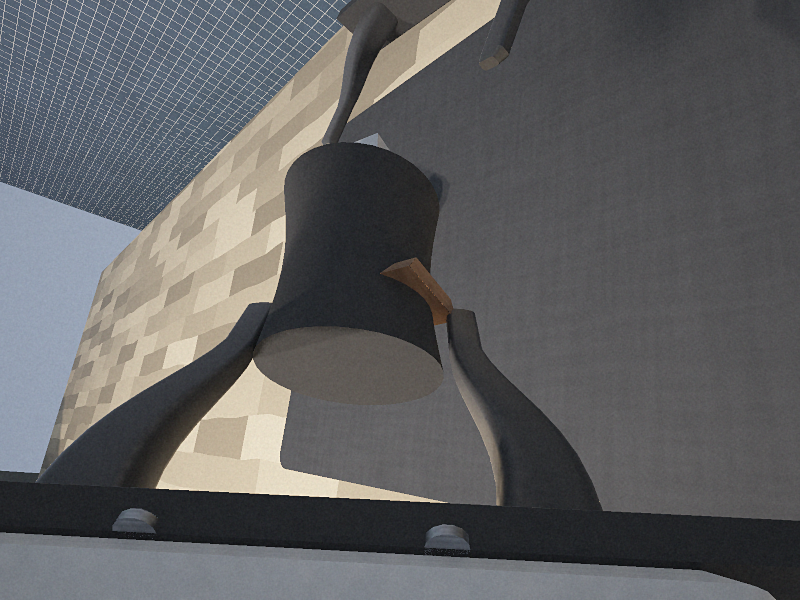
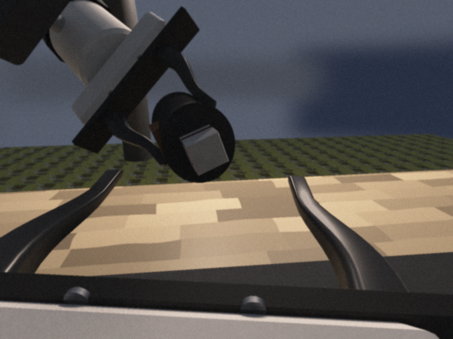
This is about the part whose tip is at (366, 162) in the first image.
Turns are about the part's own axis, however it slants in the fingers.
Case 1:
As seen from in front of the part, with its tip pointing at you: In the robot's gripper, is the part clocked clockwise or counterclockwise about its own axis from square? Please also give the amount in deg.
26.7° clockwise

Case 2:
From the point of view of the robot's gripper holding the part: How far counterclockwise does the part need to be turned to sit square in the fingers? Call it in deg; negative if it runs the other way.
-26.7

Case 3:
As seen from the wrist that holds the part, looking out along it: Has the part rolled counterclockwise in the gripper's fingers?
Yes

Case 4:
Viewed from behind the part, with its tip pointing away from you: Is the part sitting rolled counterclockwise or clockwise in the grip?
Counterclockwise
